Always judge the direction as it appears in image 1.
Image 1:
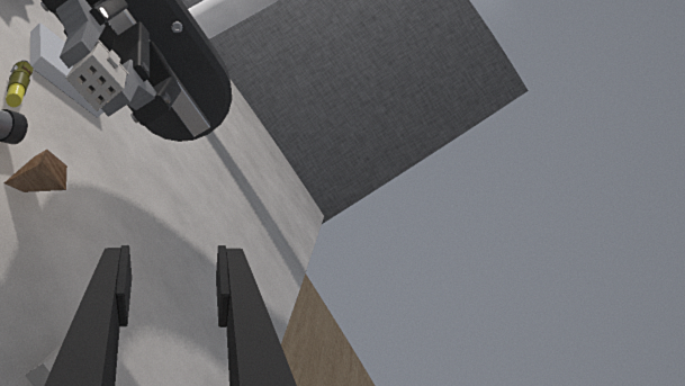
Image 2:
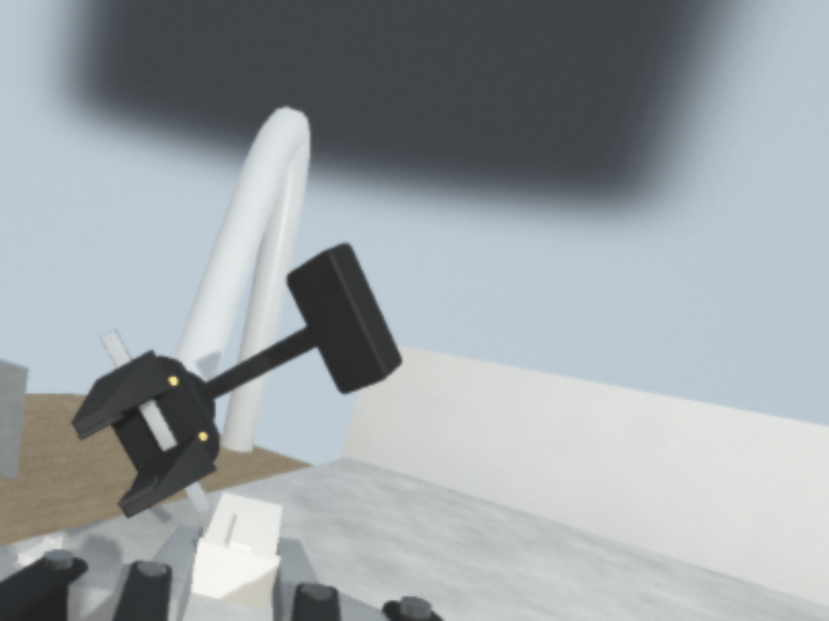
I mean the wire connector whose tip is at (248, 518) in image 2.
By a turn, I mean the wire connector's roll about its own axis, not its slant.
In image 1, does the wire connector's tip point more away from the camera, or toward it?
toward

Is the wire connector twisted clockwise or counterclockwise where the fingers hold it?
counterclockwise
